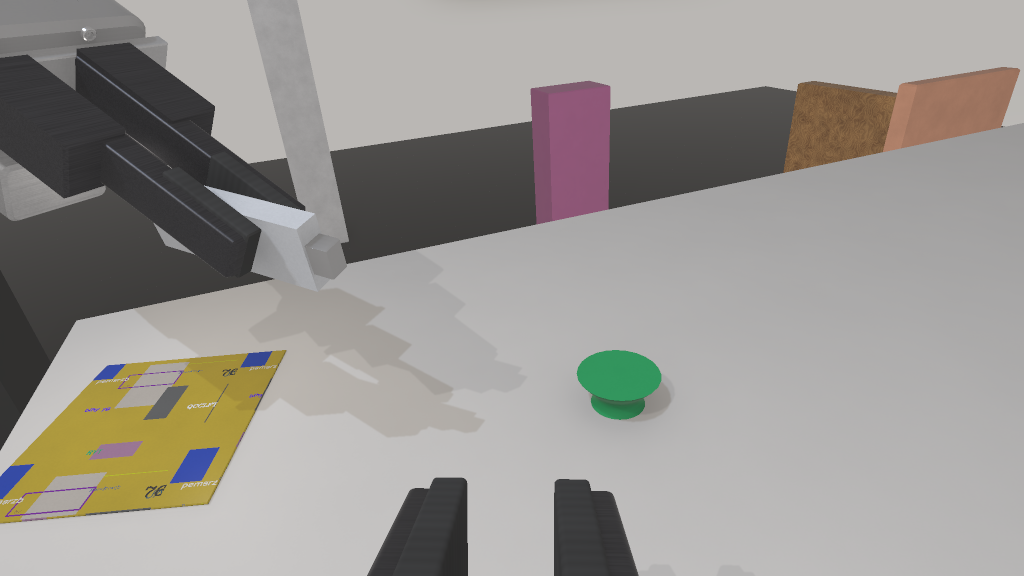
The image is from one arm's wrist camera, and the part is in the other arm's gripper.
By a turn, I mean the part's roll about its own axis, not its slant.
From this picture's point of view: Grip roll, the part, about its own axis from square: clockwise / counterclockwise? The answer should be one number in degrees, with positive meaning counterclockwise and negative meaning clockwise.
12
